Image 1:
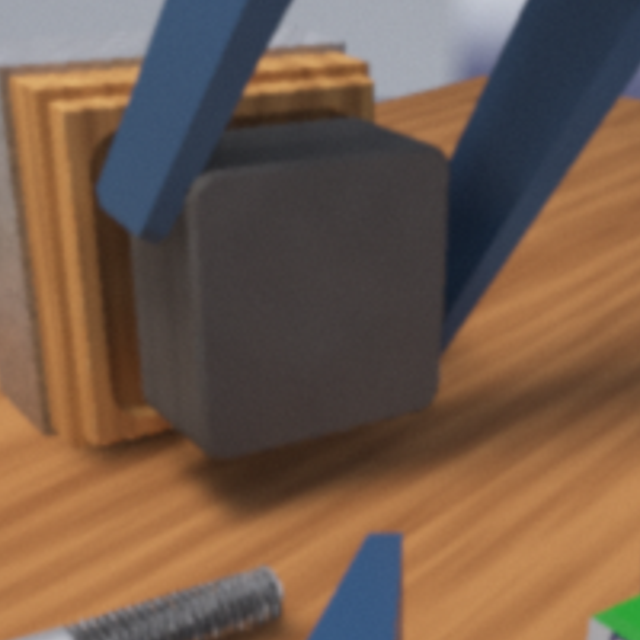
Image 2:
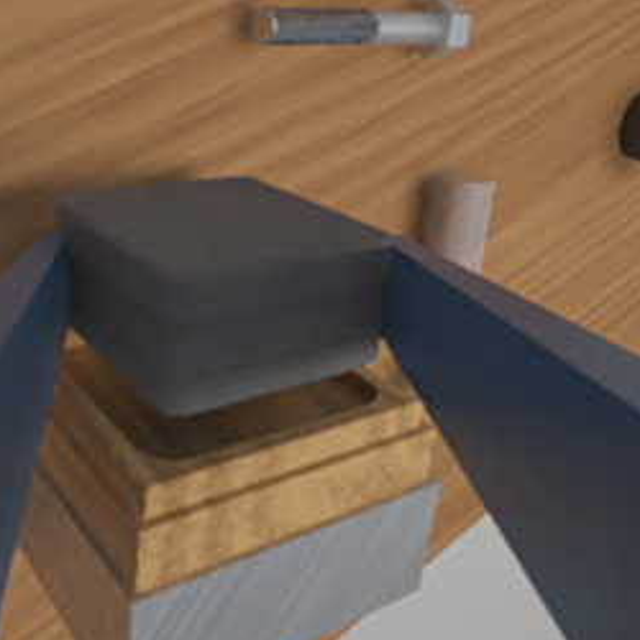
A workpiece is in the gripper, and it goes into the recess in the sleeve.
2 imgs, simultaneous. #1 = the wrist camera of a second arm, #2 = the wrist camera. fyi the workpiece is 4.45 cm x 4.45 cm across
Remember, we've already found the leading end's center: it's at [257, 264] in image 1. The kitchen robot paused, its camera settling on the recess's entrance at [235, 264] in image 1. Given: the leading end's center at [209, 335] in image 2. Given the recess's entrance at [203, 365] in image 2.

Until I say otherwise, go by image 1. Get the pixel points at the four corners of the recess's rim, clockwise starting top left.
[85, 131], [357, 104], [355, 369], [113, 424]
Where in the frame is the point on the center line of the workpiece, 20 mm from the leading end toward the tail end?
[319, 300]
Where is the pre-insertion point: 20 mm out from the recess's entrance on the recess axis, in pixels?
[294, 298]
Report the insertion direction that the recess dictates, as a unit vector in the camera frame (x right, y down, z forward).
[-0.57, -0.43, 0.70]
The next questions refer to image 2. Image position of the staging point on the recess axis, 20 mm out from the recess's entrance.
[210, 265]
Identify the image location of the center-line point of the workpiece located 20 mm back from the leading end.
[216, 231]
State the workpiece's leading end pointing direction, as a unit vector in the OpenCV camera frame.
[-0.04, 0.94, 0.33]
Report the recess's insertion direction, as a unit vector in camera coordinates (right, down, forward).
[-0.04, 0.94, 0.33]
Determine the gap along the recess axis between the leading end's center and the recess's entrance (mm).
7.1 mm
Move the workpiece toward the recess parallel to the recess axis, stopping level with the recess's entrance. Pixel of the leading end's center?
[206, 370]
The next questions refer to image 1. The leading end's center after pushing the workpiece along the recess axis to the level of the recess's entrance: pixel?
[237, 252]
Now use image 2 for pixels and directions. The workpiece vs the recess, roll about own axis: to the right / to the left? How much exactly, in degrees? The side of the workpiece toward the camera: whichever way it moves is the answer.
0 degrees
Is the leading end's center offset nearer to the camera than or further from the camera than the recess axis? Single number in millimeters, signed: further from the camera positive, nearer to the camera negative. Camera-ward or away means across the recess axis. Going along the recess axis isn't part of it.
-1.8
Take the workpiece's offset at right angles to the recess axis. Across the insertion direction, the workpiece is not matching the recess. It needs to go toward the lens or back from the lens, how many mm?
Back from the lens, 1.8 mm.
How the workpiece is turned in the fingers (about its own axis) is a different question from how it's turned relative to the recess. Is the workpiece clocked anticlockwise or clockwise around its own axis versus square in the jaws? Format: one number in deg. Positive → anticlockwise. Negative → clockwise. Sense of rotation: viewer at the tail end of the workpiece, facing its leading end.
30
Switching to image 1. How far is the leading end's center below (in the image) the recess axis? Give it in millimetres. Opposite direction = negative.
-1.8
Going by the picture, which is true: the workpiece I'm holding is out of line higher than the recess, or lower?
higher
